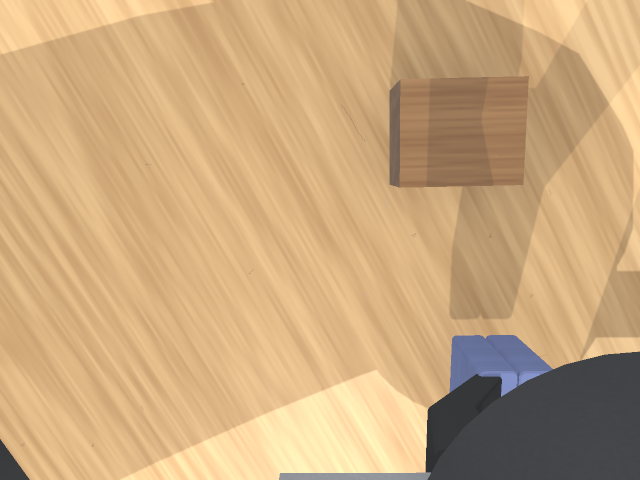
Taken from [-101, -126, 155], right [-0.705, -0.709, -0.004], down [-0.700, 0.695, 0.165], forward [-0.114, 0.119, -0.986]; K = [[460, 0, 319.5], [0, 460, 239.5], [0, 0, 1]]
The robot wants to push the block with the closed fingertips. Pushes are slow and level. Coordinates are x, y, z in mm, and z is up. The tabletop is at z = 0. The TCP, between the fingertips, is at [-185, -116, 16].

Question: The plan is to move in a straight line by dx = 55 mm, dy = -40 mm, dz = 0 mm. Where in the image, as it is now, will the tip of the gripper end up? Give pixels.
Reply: [459, 161]

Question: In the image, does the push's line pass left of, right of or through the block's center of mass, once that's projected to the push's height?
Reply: Through it

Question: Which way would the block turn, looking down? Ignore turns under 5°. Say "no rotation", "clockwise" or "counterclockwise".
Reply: no rotation

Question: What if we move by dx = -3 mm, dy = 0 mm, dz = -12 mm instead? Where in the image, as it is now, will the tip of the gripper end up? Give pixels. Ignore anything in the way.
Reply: [476, 362]

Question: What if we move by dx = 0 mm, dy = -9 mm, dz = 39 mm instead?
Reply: [566, 419]

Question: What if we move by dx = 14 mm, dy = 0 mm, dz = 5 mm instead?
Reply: [457, 349]

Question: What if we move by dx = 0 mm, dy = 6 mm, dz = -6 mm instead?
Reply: [463, 376]
